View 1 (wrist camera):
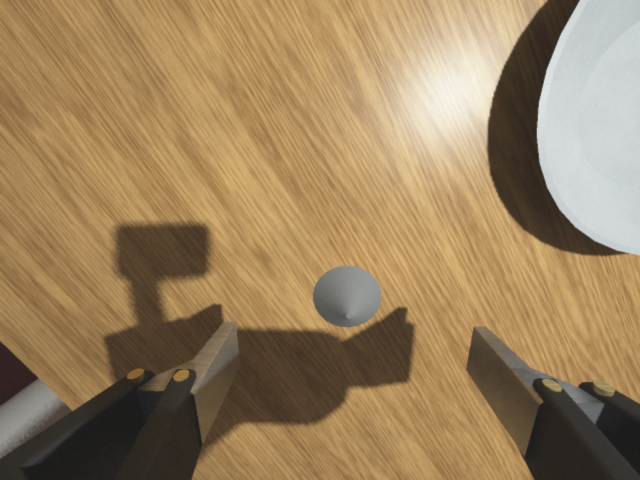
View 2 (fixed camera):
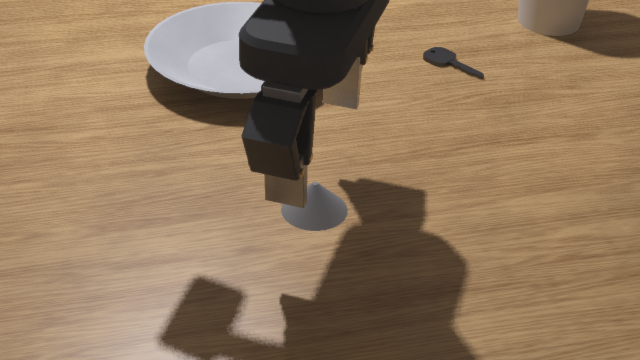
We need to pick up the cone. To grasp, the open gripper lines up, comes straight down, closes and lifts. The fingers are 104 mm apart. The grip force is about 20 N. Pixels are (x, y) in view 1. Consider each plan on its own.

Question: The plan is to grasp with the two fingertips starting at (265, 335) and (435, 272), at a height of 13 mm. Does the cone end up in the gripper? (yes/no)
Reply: no

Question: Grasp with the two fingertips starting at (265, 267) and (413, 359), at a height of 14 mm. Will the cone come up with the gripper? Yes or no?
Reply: No
